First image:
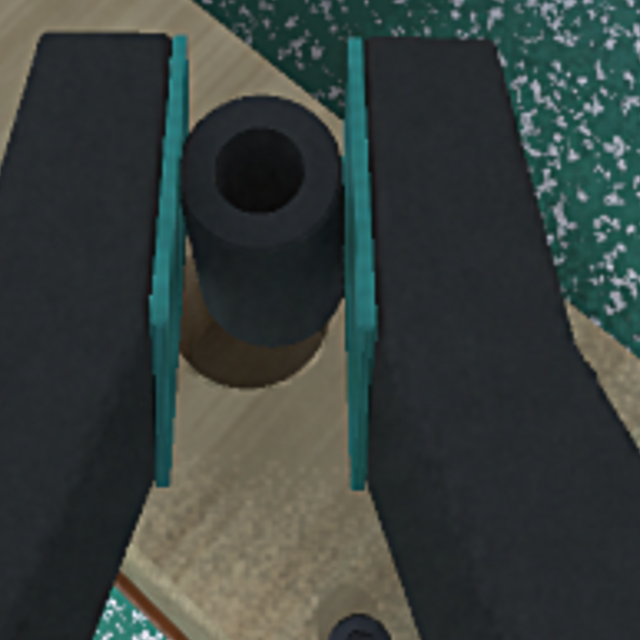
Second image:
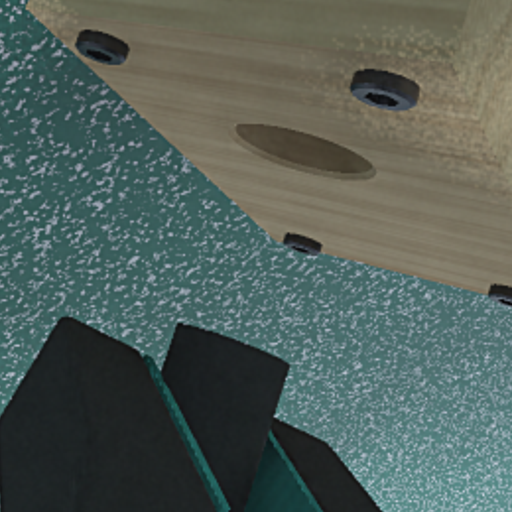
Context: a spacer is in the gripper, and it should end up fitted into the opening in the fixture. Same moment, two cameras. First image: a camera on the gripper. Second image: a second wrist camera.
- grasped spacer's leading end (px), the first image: (273, 272)
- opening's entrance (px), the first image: (248, 303)
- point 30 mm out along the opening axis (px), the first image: (220, 153)
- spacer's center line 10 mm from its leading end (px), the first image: (265, 219)
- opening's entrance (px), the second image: (300, 152)
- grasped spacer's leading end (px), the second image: (232, 344)
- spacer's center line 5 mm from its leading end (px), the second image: (215, 397)
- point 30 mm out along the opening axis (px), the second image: (205, 446)
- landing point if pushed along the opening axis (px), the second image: (300, 135)
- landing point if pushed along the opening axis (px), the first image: (286, 364)

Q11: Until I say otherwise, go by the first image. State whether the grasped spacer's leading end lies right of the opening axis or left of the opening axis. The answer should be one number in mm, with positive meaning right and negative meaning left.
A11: 2.2

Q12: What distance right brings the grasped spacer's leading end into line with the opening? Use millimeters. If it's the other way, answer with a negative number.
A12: -2.2

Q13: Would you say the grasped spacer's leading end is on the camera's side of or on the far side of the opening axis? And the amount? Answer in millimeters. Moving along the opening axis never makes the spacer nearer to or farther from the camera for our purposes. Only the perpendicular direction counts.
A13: 5.3 mm to the camera's side

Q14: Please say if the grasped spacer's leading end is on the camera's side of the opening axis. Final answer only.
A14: yes

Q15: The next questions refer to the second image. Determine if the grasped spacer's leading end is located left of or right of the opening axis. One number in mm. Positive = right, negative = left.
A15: -0.5

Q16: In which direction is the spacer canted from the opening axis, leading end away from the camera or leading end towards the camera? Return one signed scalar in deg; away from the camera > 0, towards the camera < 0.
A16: 0
